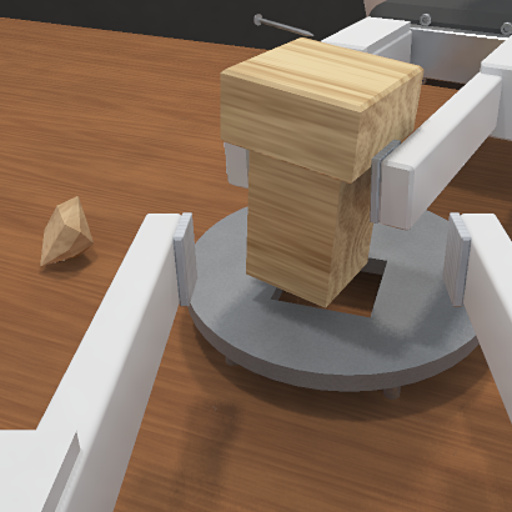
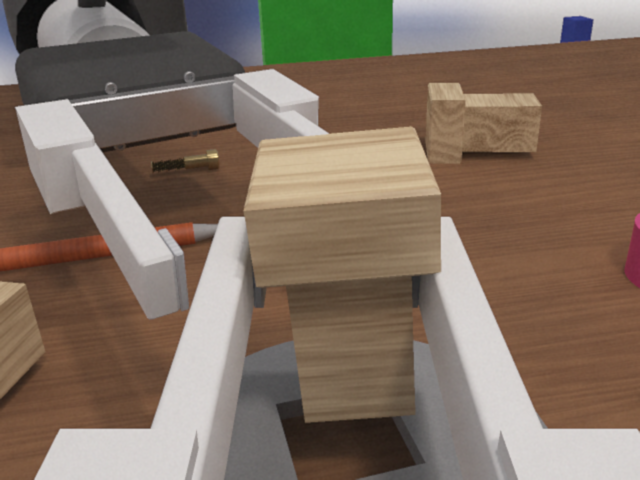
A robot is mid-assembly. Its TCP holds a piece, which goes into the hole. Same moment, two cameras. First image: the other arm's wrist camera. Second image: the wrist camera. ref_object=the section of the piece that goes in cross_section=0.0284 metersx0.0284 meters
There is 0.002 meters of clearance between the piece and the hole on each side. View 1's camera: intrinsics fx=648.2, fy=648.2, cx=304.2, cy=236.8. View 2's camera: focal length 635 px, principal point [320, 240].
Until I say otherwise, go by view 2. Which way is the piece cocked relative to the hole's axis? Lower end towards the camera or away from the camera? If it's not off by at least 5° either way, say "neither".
neither
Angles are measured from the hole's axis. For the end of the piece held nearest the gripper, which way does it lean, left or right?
left
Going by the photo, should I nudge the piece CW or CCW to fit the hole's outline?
Nudge it 15° CCW.
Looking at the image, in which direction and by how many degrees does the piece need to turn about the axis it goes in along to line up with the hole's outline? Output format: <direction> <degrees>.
counterclockwise 15
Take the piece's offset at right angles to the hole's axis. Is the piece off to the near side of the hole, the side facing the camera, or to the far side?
far
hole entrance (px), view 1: [331, 279]
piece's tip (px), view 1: [308, 268]
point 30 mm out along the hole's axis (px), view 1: [335, 200]
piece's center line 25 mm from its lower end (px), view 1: [314, 200]
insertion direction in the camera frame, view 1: [-0.01, 0.84, 0.54]
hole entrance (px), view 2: [346, 431]
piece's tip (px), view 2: [357, 381]
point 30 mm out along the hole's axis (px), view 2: [343, 341]
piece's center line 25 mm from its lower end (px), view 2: [350, 307]
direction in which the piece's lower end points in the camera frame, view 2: [0.09, 0.87, 0.48]
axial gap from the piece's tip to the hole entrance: 9.0 mm
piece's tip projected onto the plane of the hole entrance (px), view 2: [357, 406]
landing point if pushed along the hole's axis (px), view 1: [307, 290]
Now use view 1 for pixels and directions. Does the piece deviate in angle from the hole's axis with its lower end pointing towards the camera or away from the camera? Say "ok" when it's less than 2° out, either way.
ok
